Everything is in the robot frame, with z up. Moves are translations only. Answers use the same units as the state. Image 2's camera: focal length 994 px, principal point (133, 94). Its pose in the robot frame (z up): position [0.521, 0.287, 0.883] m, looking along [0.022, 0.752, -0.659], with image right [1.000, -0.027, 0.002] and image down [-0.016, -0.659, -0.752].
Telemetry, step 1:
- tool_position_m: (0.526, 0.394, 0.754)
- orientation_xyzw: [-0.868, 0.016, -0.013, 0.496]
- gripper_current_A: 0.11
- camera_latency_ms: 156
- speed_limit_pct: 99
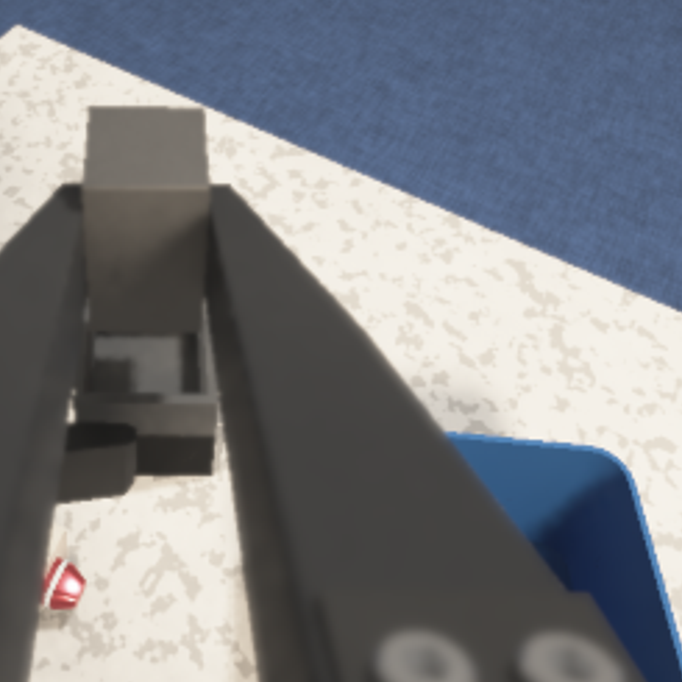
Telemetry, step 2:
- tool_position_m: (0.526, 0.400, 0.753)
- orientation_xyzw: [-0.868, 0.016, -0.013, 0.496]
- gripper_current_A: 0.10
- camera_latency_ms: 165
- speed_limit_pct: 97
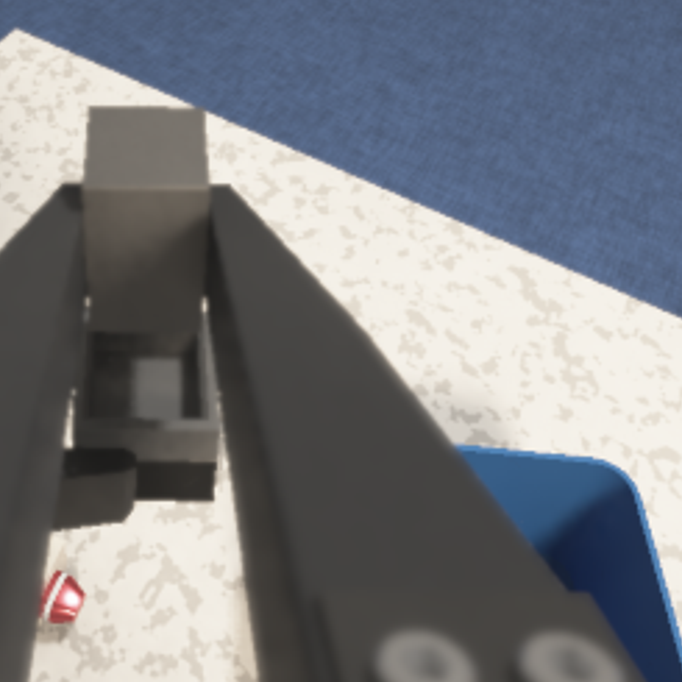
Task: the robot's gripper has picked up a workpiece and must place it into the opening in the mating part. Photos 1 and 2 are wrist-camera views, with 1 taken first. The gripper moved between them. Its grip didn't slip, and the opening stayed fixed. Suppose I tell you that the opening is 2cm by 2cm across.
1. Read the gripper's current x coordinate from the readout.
0.526 m

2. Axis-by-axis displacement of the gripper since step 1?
(0.000, 0.006, -0.001)
